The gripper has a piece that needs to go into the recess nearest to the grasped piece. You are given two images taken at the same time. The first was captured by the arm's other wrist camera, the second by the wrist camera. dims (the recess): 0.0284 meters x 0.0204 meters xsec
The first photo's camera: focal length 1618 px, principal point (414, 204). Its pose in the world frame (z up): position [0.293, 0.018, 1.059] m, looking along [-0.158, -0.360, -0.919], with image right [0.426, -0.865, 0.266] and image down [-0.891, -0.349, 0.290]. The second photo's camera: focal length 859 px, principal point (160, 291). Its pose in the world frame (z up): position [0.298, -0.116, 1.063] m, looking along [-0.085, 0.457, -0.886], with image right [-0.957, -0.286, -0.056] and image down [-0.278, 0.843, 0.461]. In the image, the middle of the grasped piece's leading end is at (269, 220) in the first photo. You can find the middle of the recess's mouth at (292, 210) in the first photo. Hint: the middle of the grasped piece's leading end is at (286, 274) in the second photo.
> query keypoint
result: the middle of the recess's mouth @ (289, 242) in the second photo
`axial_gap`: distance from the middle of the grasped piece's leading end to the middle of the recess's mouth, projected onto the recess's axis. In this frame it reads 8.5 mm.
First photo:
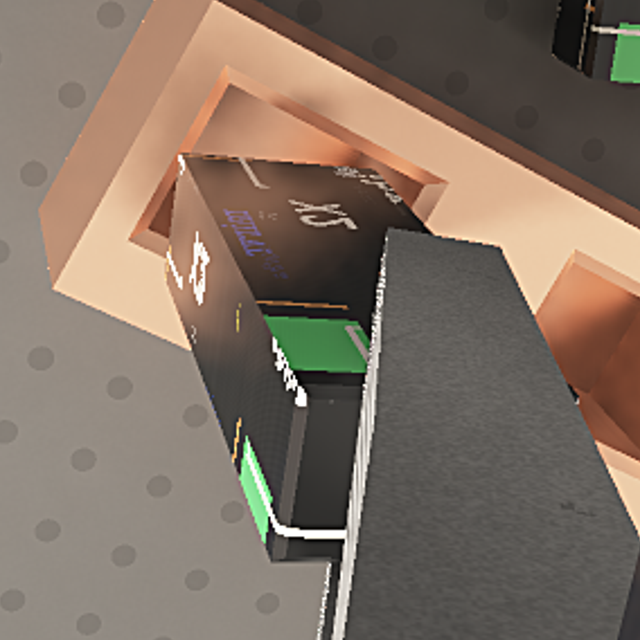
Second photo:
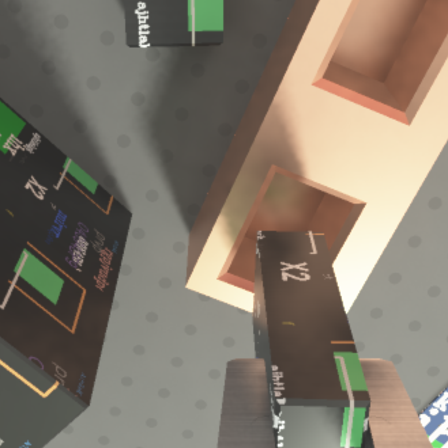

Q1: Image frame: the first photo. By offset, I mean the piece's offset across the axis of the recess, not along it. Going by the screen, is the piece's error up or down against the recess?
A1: The error is up on the screen.
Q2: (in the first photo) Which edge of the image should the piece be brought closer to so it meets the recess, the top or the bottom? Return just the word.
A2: bottom
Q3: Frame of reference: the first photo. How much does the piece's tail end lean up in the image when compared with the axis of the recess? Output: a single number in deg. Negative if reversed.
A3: 0
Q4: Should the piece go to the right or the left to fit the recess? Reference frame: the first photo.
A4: It should go to the right.
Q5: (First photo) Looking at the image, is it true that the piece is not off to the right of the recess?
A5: Yes
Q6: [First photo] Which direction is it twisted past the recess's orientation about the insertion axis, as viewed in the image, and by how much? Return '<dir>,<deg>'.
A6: counterclockwise,22
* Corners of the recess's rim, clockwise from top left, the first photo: (232, 86), (429, 189), (348, 327), (149, 233)
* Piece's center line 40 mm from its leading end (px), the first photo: (347, 348)
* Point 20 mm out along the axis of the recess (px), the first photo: (327, 263)
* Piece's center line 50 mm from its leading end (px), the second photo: (307, 396)
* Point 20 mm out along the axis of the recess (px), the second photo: (296, 279)
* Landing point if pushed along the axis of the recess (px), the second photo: (284, 259)
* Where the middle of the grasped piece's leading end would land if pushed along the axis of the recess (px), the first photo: (256, 199)
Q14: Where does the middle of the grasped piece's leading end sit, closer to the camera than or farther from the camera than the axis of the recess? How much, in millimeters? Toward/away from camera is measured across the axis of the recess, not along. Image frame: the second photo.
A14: Farther, 4 mm
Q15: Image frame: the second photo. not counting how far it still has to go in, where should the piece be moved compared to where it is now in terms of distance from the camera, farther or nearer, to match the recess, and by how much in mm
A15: nearer, 4 mm
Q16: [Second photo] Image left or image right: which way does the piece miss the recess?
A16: Image left
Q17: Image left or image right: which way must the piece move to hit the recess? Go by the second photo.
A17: Image right
